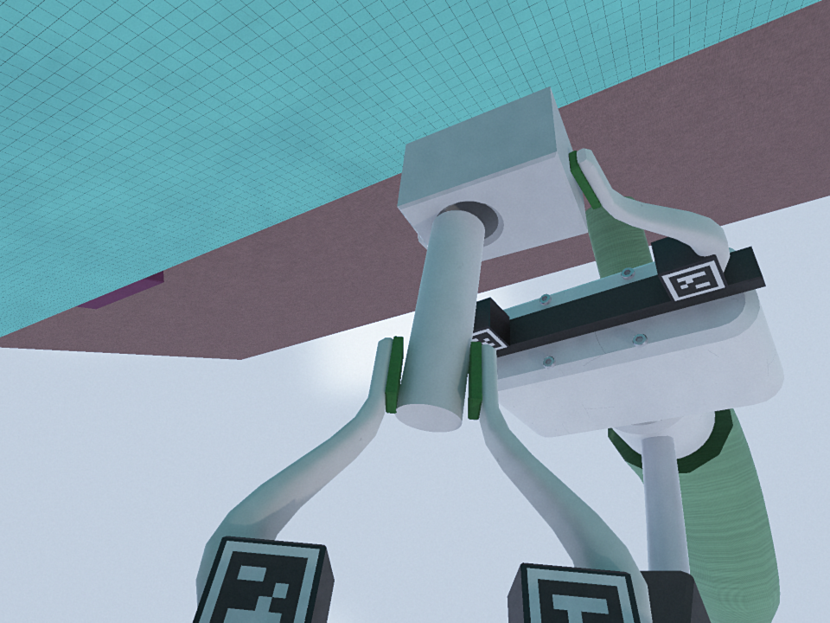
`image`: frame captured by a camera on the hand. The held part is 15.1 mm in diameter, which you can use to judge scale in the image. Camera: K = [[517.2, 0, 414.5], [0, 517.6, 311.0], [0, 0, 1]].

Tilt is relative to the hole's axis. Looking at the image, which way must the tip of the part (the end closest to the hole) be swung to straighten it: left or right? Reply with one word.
left
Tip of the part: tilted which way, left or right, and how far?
4.6° to the right
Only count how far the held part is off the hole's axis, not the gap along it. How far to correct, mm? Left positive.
-3 mm
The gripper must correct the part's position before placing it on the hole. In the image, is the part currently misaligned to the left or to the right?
To the left
